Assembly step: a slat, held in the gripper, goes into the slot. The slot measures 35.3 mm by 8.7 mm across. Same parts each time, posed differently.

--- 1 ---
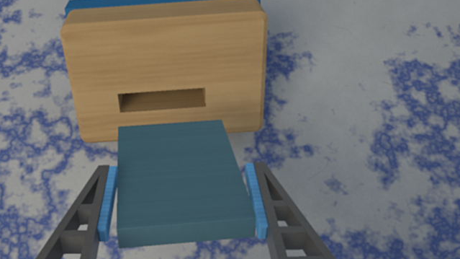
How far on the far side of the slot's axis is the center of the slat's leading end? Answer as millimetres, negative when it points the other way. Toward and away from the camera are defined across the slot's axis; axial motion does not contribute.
-10.0
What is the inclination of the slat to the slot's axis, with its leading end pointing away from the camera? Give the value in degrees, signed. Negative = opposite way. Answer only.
0
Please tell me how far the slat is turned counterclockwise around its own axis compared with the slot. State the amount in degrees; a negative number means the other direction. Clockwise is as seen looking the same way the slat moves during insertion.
-2
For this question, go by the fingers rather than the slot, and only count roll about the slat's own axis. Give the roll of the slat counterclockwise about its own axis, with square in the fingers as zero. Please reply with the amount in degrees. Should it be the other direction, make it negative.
0
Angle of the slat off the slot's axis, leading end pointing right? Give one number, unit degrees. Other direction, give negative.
-3
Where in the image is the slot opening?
(162, 100)
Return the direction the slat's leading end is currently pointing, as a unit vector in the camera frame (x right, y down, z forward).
[-0.10, -0.54, 0.83]

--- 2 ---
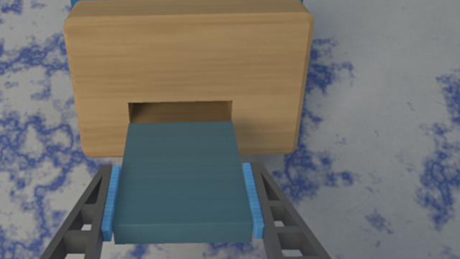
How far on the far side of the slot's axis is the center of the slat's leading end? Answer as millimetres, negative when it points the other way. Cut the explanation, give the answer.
0.0
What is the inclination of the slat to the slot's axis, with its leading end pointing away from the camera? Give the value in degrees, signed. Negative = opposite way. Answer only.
0
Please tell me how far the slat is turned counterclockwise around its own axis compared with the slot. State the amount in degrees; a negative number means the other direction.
0
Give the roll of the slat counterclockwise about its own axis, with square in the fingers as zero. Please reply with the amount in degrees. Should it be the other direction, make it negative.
0
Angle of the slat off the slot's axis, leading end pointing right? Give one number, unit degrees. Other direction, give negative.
0
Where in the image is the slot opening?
(180, 112)
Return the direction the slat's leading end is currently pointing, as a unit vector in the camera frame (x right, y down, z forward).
[-0.01, -0.55, 0.84]

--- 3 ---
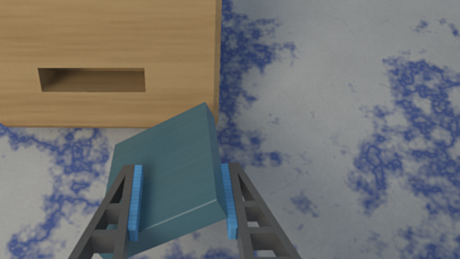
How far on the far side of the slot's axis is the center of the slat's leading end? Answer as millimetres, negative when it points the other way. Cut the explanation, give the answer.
3.3
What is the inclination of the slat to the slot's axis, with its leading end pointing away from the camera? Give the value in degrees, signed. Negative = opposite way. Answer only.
-1
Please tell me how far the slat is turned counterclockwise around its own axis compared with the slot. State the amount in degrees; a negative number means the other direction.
27
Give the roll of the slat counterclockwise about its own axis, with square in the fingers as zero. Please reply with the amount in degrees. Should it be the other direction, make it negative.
27
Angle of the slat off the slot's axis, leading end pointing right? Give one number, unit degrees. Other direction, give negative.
-4
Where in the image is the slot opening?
(92, 80)
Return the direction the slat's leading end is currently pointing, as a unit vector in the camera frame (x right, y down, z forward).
[-0.01, -0.55, 0.84]

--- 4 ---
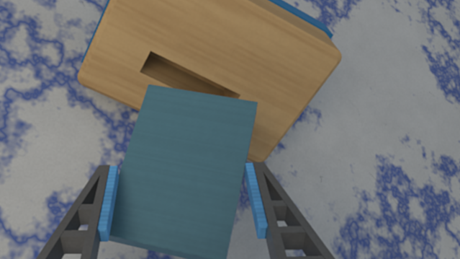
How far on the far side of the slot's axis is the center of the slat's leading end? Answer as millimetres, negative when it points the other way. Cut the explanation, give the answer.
-5.5
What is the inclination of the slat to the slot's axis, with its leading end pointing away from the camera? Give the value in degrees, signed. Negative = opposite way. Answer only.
-30
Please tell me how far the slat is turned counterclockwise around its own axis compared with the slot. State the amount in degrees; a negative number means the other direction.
29
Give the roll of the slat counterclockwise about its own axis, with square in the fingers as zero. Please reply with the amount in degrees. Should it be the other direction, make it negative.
4
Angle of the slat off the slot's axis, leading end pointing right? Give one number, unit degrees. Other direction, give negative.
17
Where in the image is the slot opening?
(190, 83)
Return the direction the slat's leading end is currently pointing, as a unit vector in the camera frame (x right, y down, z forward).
[0.24, -0.88, 0.42]

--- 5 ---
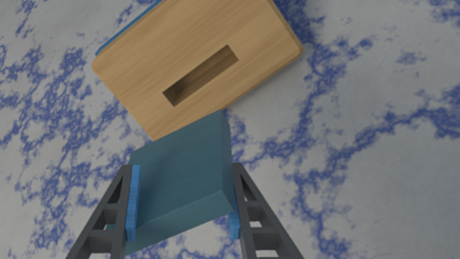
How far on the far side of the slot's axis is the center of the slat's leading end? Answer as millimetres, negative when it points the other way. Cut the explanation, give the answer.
2.9
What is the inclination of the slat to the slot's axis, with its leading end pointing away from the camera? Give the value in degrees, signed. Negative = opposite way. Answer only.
-1
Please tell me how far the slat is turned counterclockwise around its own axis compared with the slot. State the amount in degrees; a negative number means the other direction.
-8
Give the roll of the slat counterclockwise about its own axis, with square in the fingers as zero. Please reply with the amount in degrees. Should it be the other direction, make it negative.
28
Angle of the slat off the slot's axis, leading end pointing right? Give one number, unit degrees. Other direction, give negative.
2
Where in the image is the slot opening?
(199, 76)
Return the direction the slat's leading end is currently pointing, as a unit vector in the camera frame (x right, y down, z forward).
[0.07, -0.46, 0.89]

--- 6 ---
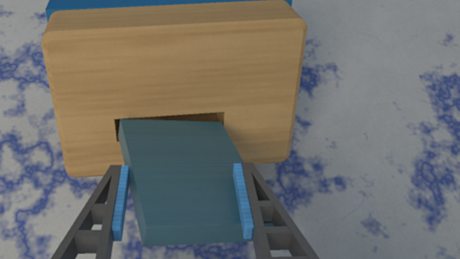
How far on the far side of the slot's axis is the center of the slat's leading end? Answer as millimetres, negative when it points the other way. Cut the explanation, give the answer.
-0.7
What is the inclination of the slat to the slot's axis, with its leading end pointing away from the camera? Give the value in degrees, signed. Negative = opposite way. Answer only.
-2
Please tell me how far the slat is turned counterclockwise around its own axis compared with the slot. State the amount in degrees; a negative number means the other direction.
-11
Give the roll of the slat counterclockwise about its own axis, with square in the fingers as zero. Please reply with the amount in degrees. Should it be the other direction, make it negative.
-11
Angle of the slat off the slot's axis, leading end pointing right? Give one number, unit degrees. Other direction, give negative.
-7
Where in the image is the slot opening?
(170, 126)
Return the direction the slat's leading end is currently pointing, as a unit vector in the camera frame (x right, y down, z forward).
[-0.22, -0.57, 0.79]

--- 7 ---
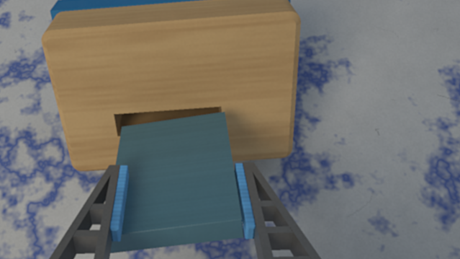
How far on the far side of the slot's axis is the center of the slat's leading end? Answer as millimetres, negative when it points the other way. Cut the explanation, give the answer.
-1.3
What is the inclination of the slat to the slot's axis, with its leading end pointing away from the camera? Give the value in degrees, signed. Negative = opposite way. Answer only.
-3
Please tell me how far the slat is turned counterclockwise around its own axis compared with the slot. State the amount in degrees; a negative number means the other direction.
5
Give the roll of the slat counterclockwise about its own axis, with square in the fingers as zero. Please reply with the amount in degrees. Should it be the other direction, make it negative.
9
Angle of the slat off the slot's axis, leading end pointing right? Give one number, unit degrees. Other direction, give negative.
0
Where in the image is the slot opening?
(168, 121)
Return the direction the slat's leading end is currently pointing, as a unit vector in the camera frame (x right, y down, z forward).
[0.00, -0.59, 0.81]

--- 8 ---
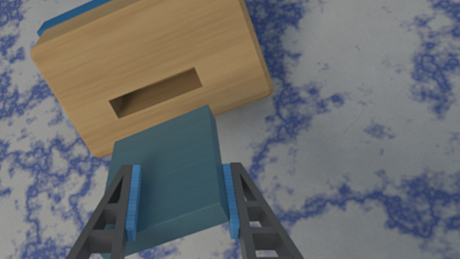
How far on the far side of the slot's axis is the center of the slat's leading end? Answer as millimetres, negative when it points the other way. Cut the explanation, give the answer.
-2.2
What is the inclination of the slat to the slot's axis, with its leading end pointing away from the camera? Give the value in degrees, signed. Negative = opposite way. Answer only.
0
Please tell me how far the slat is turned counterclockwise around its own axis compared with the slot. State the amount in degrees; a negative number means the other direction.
2
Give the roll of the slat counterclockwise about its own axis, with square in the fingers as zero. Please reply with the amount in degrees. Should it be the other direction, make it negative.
23
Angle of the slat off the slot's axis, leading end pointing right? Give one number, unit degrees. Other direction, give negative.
0
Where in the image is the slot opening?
(155, 93)
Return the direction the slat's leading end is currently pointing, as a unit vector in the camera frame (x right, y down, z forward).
[-0.01, -0.55, 0.84]
